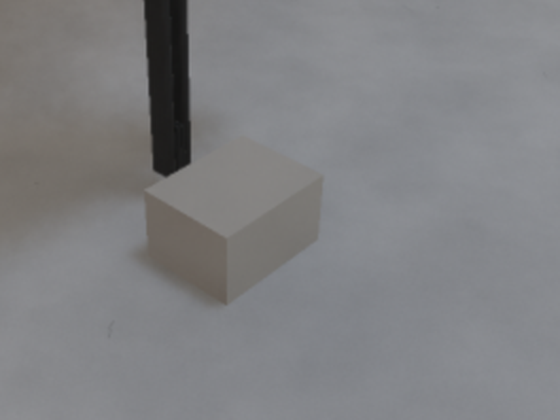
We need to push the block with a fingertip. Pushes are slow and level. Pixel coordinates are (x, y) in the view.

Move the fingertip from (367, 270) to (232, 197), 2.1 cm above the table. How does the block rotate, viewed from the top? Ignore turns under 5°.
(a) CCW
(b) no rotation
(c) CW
b

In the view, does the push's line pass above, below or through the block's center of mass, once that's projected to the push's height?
Through it

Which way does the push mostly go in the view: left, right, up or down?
left
